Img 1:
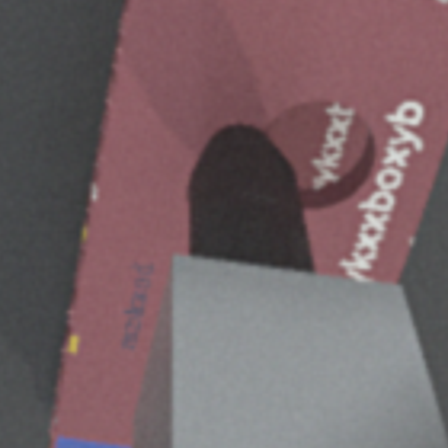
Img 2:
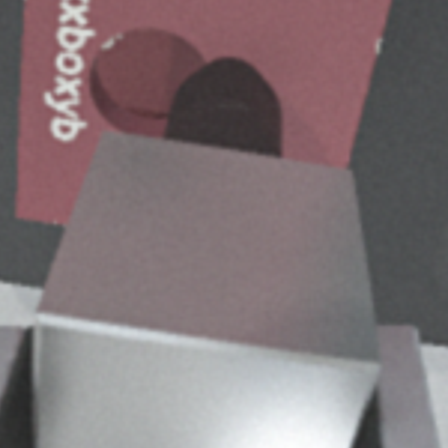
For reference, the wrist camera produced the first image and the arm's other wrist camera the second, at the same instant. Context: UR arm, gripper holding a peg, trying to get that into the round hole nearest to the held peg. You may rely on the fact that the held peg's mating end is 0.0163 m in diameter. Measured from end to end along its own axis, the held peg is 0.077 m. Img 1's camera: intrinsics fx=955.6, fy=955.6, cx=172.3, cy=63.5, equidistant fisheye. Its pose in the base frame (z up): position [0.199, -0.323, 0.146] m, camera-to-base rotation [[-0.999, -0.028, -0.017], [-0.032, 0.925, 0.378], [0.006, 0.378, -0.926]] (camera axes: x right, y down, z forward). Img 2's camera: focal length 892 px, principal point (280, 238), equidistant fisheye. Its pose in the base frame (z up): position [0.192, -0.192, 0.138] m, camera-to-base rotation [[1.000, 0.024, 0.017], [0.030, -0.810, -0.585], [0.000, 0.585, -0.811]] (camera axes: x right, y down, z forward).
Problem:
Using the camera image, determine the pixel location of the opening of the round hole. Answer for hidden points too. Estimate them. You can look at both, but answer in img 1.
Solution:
(315, 156)
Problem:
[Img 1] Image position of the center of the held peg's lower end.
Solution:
(238, 154)
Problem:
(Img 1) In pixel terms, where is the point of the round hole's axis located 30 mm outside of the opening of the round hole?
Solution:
(346, 263)
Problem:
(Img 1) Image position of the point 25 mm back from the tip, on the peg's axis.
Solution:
(249, 250)
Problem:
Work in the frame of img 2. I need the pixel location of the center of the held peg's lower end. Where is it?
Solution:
(228, 90)
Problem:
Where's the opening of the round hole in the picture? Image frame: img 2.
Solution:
(150, 85)
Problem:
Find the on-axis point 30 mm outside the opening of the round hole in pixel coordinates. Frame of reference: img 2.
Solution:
(120, 189)
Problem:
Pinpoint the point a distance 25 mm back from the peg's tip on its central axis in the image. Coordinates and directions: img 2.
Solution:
(220, 165)
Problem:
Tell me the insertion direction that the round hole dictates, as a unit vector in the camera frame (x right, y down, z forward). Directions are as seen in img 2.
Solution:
[0.00, -0.59, 0.81]
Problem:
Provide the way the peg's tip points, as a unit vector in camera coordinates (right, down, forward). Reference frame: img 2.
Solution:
[-0.01, -0.54, 0.84]
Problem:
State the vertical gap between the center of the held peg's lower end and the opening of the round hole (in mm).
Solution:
0.5 mm
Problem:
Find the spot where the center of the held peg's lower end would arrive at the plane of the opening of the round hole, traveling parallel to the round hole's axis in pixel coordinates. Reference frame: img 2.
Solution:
(229, 88)
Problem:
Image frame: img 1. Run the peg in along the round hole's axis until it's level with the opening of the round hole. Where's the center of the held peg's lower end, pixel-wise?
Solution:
(238, 153)
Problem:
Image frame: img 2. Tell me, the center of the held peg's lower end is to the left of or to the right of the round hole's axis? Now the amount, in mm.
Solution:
right, 12.1 mm
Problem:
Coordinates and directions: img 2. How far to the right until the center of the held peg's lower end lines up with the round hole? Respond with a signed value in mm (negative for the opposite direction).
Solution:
-12.1
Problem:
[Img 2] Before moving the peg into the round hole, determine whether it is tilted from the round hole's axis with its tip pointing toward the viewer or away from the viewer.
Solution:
away
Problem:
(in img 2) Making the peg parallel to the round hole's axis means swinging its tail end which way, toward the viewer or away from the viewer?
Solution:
away
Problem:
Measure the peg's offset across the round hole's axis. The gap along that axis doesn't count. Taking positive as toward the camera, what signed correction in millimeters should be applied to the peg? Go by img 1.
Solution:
-3.7 mm
